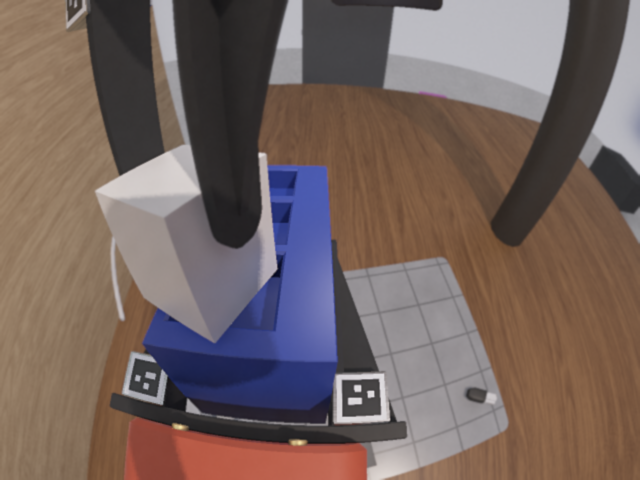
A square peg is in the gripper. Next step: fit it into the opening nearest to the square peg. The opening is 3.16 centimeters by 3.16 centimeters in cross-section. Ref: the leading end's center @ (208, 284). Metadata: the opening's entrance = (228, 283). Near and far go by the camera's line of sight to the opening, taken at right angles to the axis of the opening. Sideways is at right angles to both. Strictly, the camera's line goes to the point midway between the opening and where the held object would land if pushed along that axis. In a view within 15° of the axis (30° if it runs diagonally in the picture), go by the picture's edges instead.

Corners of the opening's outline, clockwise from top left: (198, 249), (283, 252), (272, 328), (166, 318)
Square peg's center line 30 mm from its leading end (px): (182, 197)
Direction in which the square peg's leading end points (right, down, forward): [-0.01, 0.80, 0.60]
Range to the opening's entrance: 8.9 cm
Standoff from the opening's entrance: 1.4 mm
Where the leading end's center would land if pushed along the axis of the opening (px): (209, 287)
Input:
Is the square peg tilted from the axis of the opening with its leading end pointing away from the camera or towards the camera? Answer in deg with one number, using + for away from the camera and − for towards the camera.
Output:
-1
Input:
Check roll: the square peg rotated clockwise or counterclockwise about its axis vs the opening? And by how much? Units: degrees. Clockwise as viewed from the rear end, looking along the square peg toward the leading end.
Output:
Clockwise, 25°
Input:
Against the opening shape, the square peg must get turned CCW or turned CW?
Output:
CCW
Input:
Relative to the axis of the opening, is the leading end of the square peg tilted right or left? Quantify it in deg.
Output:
Right, 1°
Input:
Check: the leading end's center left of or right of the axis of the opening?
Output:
Left
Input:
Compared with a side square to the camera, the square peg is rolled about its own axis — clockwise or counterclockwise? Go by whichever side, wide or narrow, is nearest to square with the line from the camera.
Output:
Counterclockwise
